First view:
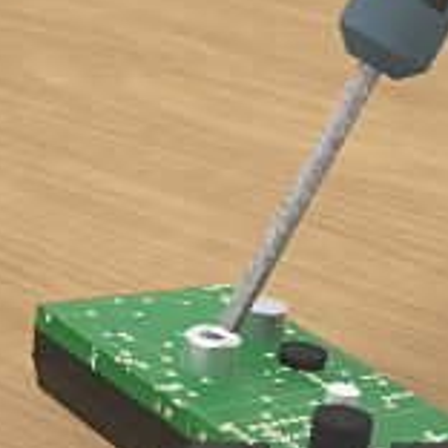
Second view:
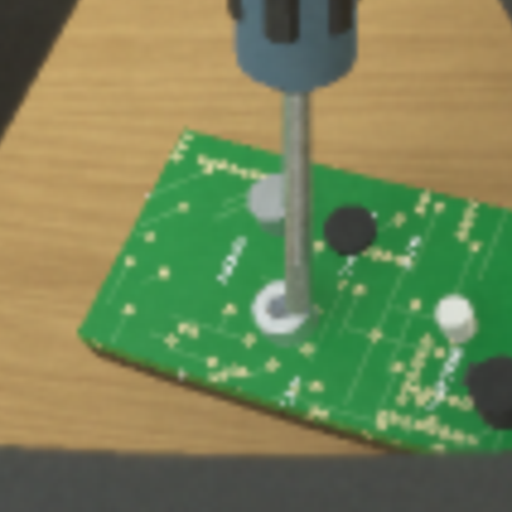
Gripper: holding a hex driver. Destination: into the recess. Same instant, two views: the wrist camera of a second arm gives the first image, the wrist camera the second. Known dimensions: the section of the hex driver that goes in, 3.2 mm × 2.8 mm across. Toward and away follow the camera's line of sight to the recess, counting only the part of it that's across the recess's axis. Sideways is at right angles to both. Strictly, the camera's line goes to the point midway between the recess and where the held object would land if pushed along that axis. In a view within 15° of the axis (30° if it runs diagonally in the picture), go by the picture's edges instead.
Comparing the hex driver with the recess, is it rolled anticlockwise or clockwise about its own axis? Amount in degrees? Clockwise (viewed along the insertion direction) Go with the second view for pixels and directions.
Unclear from this view: somewhere between 26 degrees clockwise and 27 degrees anticlockwise. I'd look again from closer, or from another side.
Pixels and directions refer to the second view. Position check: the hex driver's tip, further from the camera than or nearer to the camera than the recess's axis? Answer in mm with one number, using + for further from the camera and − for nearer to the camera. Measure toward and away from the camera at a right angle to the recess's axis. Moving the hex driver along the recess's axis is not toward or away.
-3.0
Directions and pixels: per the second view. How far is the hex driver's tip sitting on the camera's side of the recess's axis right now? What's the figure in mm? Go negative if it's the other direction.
3.0
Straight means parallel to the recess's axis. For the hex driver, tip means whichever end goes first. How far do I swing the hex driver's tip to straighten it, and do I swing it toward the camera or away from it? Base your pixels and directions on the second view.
9°, away from the camera
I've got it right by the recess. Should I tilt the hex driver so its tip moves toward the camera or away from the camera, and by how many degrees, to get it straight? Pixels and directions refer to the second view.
Tip away from the camera, 9°
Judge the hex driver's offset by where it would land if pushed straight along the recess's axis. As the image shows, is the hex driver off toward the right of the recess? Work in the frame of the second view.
Yes
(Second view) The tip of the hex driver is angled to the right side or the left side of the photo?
It is angled to the left side.
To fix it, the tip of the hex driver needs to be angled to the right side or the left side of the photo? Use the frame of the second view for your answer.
It needs to be angled to the right side.
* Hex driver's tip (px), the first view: x=226, y=328
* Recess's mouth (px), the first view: x=213, y=334
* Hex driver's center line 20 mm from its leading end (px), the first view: x=298, y=199
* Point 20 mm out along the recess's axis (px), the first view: x=233, y=195
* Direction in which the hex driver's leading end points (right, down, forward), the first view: [-0.49, 0.85, 0.20]
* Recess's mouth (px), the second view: x=280, y=305
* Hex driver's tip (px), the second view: x=297, y=309
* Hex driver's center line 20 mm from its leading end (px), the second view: x=297, y=198
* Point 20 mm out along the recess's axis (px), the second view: x=236, y=237
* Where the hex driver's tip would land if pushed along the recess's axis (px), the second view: x=302, y=316
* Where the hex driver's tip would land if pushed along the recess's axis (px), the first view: x=224, y=344
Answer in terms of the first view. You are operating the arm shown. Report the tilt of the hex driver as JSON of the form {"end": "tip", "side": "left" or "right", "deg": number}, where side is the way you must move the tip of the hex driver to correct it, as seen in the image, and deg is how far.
{"end": "tip", "side": "right", "deg": 20}
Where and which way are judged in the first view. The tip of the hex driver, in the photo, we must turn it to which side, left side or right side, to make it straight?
right
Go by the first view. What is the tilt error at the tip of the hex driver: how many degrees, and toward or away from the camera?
9° toward the camera
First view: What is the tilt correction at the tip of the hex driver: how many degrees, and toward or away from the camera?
9° away from the camera
